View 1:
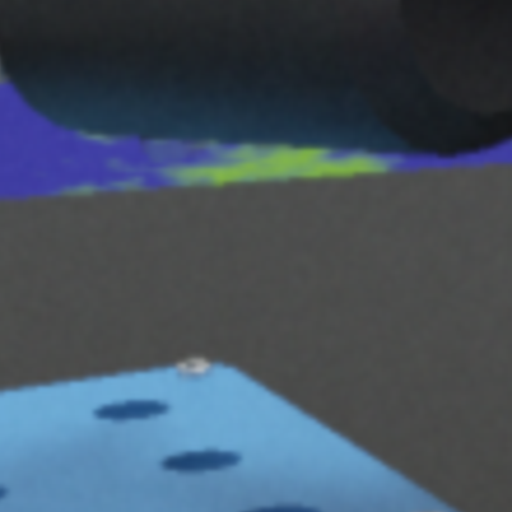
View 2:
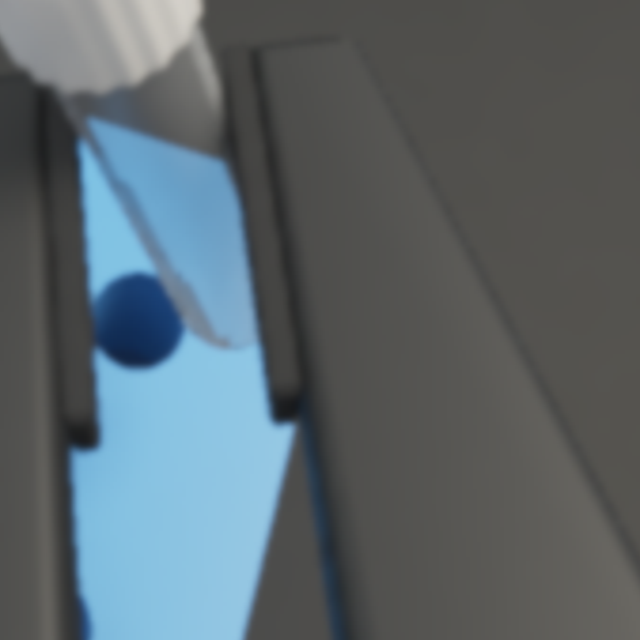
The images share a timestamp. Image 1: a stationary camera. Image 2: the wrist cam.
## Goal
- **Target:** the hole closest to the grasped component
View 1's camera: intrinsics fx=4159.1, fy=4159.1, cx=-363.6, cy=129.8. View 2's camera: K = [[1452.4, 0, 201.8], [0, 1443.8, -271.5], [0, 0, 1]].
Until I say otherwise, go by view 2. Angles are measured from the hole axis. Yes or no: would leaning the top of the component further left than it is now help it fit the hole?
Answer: no

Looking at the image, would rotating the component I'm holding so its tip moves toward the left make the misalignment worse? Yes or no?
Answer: No

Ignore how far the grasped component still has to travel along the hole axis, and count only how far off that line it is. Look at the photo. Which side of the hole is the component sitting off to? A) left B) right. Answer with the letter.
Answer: B

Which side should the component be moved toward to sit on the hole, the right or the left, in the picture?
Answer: left

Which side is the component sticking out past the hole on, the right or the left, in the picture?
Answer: right

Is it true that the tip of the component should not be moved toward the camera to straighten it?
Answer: No

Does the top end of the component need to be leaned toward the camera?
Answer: No

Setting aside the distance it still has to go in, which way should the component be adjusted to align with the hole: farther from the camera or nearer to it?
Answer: Farther
